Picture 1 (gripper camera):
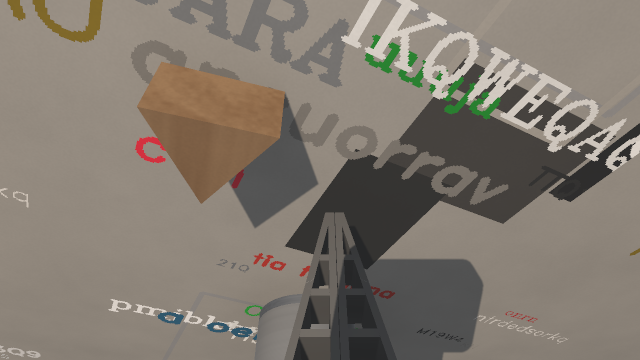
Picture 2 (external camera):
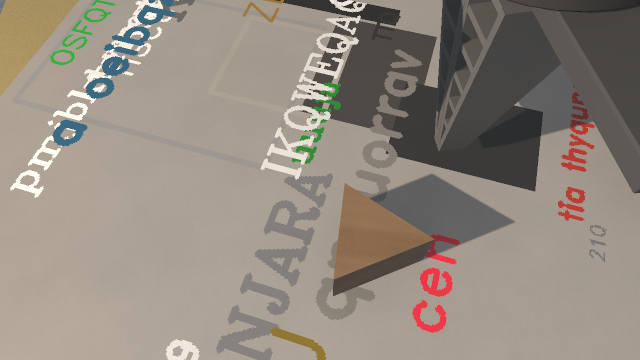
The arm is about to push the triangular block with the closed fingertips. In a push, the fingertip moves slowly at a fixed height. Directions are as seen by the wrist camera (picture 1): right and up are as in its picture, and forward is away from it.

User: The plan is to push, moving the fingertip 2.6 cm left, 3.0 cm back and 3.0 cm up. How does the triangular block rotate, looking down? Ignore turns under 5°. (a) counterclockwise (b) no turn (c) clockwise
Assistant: a
